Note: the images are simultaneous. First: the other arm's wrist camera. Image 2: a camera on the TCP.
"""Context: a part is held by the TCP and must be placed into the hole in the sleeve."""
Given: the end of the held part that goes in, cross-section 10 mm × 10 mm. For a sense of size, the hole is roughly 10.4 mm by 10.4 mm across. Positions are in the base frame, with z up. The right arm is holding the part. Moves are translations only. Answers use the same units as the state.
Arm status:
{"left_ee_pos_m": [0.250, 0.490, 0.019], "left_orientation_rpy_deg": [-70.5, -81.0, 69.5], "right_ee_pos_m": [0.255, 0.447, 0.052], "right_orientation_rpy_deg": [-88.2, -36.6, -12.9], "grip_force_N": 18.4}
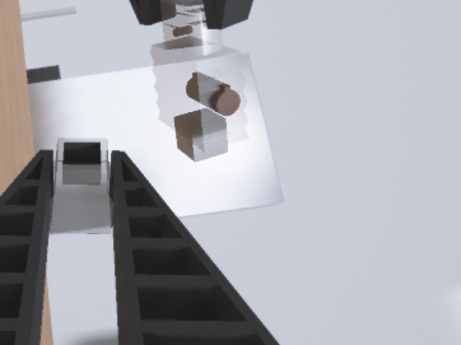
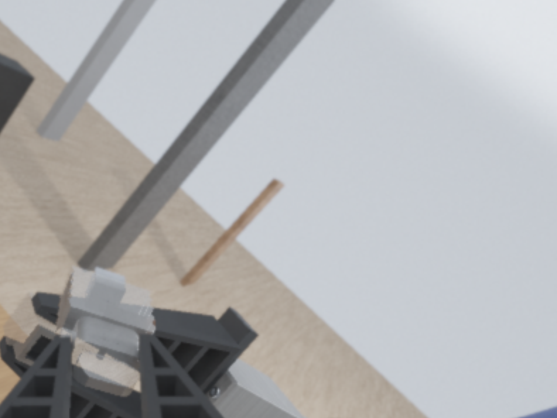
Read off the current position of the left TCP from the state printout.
[0.250, 0.490, 0.019]
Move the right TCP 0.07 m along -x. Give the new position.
[0.185, 0.447, 0.052]
